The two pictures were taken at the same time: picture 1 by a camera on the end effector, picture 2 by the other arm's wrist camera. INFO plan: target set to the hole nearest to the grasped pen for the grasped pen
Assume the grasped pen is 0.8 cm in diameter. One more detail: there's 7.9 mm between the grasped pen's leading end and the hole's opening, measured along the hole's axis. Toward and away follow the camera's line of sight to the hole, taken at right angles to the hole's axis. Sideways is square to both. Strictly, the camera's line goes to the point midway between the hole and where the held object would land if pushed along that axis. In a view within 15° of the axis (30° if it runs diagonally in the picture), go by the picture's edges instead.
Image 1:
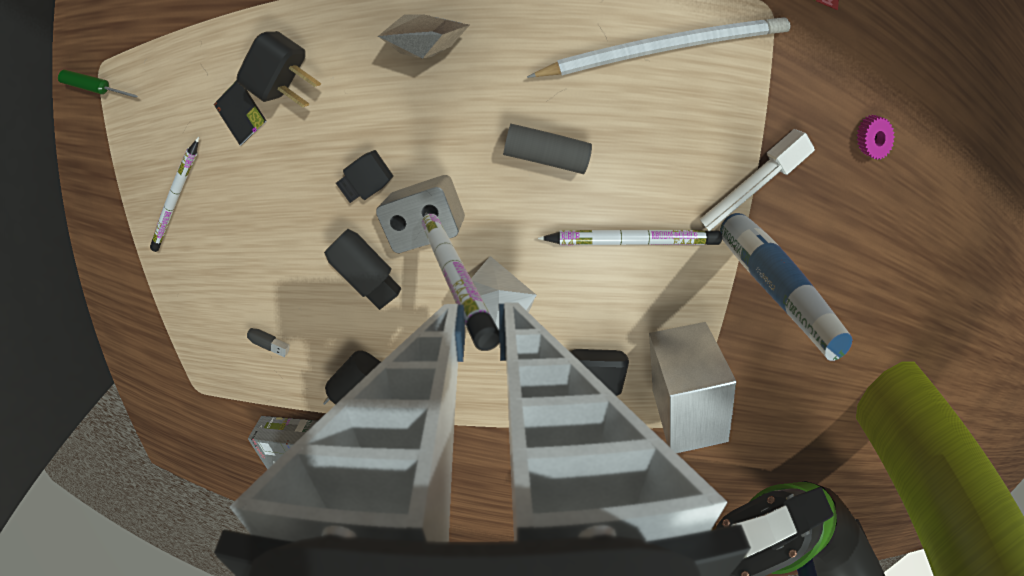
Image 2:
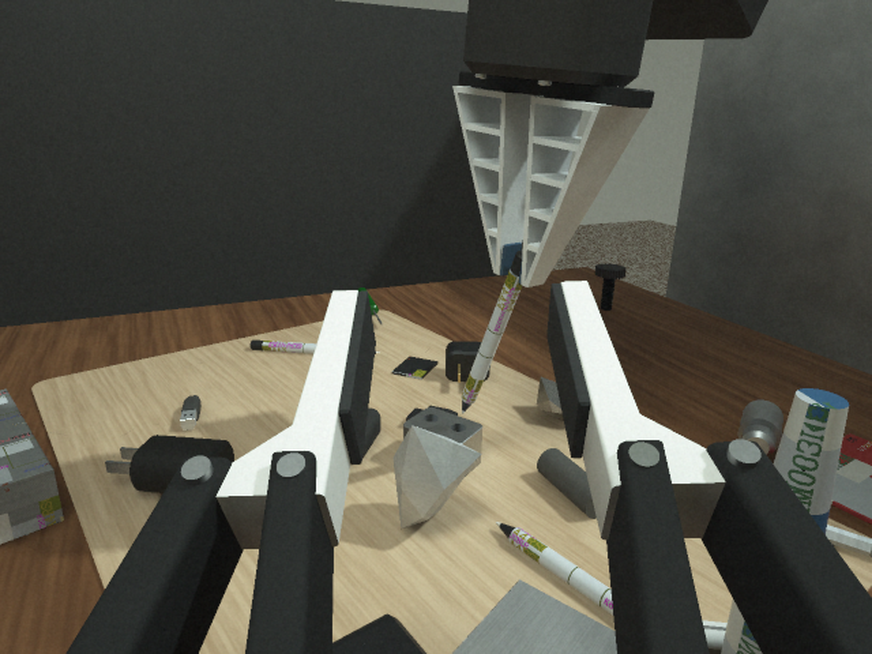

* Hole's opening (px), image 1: [430, 212]
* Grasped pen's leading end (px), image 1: [426, 213]
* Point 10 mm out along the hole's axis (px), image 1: [425, 220]
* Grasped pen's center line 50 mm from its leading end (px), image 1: [447, 258]
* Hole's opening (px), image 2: [458, 427]
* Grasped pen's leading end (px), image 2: [462, 413]
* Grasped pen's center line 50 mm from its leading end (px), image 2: [489, 344]
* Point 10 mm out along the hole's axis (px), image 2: [459, 411]
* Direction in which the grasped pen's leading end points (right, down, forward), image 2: [-0.24, 0.78, 0.58]
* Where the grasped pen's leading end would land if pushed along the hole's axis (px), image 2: [462, 426]
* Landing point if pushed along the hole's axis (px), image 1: [429, 207]
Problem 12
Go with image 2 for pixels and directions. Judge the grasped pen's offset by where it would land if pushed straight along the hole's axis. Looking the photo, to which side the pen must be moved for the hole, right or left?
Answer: Left
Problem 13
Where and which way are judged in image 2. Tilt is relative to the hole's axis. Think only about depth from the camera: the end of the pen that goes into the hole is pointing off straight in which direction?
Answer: Away from the camera
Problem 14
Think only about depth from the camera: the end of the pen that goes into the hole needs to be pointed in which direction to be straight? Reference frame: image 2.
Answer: Toward the camera
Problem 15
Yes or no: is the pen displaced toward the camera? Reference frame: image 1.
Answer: Yes
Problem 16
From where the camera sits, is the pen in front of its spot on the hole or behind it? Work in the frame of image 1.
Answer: in front
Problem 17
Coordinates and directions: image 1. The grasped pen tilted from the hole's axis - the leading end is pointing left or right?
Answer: Left
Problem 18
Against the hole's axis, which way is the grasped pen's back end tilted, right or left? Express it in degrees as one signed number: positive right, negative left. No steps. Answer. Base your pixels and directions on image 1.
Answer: 19
